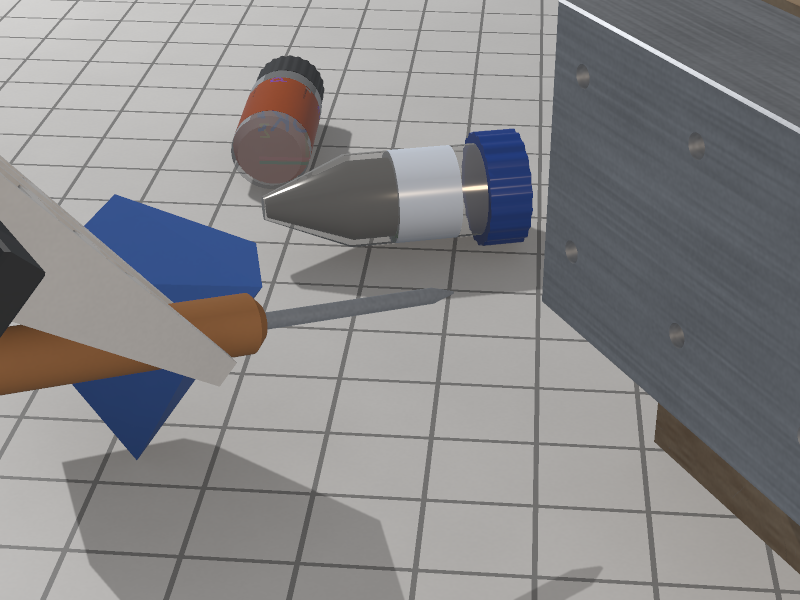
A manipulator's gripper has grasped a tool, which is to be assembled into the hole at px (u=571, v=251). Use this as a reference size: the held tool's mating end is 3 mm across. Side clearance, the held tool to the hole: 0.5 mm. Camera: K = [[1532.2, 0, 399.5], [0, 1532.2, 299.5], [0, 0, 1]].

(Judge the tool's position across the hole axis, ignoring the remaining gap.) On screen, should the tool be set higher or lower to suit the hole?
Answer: higher
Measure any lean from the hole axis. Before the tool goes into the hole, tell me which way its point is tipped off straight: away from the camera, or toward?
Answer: Away
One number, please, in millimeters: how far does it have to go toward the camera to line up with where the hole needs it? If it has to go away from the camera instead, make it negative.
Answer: +30 mm
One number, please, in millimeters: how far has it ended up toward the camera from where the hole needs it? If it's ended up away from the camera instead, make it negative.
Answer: -30 mm
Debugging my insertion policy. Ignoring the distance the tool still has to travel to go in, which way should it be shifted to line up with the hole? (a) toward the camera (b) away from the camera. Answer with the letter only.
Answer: a
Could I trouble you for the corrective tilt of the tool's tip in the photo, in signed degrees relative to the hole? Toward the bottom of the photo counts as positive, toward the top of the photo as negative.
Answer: -3°
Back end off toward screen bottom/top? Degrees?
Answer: Toward screen top, 3°
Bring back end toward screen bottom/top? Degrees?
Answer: Toward screen bottom, 3°
